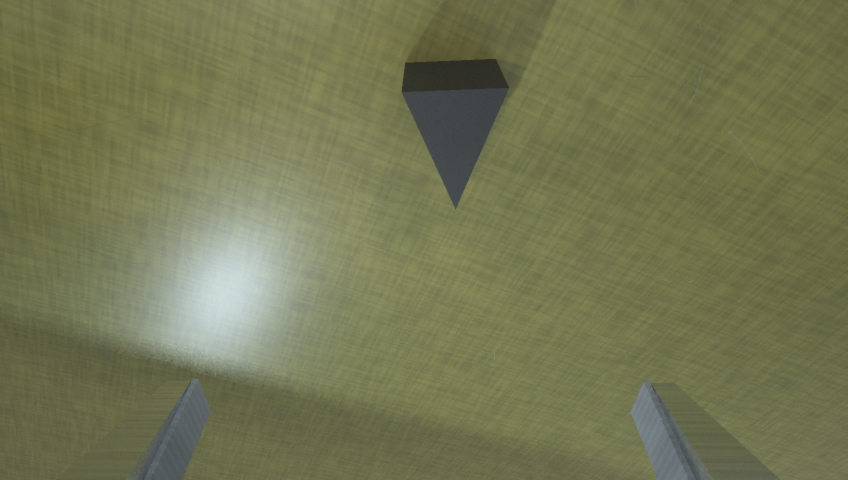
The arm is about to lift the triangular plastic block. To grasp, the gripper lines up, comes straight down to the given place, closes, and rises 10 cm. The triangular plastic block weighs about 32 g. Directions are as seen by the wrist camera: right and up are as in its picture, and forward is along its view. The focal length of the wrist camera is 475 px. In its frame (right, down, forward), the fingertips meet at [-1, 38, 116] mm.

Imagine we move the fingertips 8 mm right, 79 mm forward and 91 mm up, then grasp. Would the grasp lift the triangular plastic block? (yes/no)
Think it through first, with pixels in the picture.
Open fingertips: [314, 108] and [570, 110]
Their height above the table: 14 mm
Way in: clear.
The fingers overlap it by 24 mm from their tips.
Width at the pads: 31 mm
Once gripped, the pads press on it about 20° from head-on.
Weight: about 32 g
Center of mass: [452, 115], 1 mm horizontally from the middle of where it's gripped
The pads can hold that.
Answer: yes
